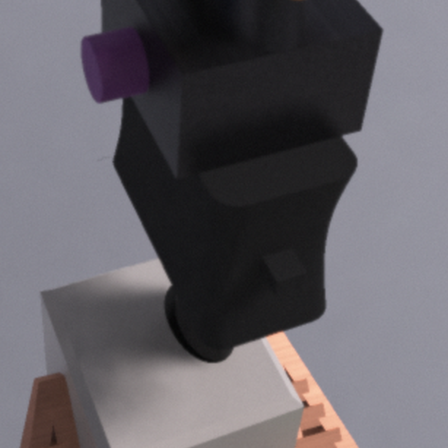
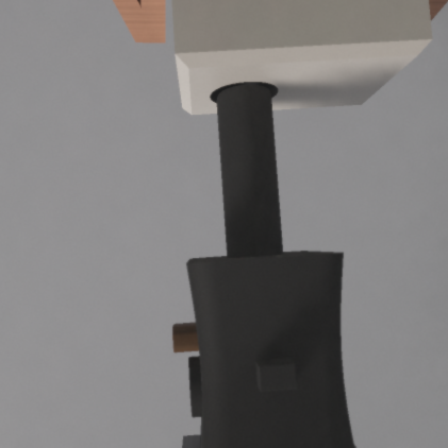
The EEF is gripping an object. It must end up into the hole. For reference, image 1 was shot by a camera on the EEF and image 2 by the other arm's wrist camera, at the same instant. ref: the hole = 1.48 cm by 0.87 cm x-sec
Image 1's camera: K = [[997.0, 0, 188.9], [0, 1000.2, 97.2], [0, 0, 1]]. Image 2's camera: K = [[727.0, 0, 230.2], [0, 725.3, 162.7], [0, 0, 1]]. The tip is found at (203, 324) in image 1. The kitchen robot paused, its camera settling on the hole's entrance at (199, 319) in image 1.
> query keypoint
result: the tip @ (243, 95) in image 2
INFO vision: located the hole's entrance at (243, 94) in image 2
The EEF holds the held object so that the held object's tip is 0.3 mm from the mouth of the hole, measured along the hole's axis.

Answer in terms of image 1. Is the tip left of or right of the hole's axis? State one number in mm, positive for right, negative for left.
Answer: 0.7
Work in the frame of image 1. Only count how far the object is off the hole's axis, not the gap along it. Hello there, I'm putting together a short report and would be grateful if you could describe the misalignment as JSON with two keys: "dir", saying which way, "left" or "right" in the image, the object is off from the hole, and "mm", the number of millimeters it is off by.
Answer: {"dir": "right", "mm": 0.7}
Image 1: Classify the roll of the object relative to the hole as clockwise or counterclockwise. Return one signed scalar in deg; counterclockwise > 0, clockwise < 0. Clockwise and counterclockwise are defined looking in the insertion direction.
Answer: 0.0
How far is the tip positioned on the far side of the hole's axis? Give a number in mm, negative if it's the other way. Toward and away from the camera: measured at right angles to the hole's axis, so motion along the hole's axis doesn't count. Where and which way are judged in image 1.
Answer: -1.0
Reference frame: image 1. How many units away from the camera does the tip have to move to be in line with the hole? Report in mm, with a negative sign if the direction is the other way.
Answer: 1.0
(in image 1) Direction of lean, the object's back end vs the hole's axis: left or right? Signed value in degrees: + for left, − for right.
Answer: 0.0
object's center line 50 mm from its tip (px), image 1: (230, 37)
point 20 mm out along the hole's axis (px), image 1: (207, 223)
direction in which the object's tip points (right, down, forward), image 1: [-0.05, 0.75, 0.66]
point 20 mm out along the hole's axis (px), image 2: (255, 252)
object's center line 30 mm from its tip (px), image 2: (260, 338)
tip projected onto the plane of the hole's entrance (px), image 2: (243, 92)
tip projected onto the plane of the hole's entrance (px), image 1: (203, 325)
